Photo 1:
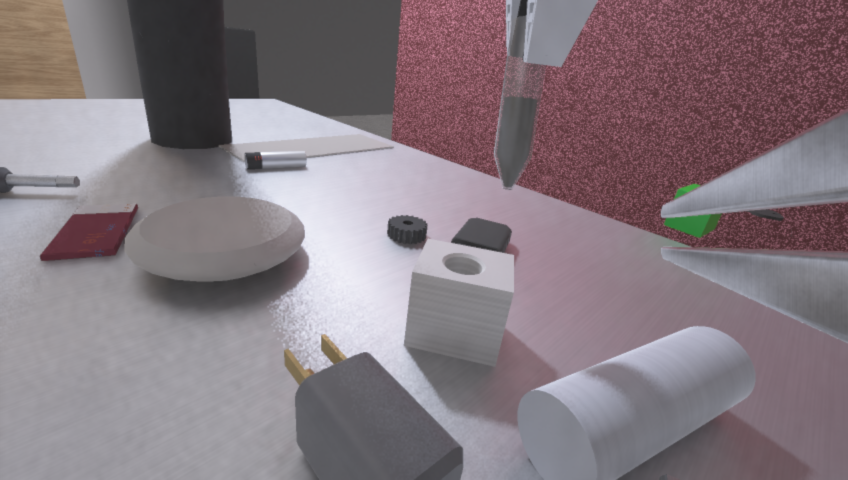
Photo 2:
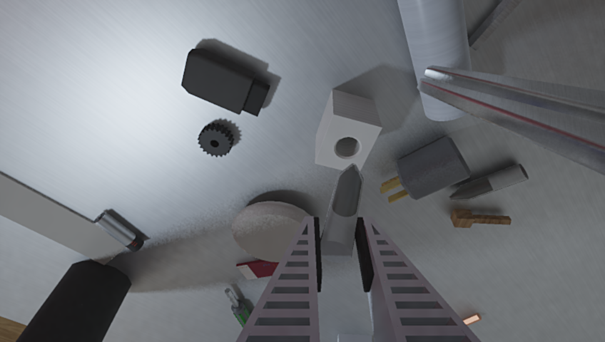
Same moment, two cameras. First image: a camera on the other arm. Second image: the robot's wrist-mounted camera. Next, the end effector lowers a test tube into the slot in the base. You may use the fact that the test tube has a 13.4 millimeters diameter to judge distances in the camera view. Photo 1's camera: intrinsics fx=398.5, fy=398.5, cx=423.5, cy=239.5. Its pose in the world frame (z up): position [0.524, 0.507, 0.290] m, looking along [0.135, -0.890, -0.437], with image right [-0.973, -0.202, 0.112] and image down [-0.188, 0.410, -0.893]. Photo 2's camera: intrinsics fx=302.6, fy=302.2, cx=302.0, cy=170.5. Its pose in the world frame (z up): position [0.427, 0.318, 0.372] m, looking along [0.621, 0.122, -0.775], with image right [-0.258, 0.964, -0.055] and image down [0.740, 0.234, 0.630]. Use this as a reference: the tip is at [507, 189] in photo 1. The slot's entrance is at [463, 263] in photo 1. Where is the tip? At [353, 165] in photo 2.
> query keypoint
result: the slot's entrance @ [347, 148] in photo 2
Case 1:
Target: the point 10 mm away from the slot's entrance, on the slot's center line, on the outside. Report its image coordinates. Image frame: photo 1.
[467, 241]
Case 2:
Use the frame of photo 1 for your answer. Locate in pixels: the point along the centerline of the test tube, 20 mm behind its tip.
[515, 133]
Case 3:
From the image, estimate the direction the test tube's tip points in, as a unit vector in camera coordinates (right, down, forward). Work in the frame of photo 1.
[-0.09, 0.96, 0.25]
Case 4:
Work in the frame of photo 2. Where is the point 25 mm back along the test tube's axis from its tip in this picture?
[346, 198]
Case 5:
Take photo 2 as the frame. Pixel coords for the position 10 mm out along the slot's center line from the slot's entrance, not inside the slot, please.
[348, 157]
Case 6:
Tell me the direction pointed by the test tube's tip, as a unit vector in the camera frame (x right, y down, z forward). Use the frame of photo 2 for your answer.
[0.26, -0.61, 0.75]
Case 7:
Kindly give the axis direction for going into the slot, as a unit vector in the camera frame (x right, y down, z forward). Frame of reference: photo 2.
[0.05, -0.63, 0.77]
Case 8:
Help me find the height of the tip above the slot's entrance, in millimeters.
32.4
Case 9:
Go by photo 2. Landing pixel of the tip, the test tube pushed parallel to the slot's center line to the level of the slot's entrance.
[349, 132]
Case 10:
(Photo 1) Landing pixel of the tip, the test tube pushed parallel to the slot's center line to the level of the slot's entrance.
[491, 265]
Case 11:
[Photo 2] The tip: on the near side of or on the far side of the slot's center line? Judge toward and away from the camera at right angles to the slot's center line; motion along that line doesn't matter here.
Near side
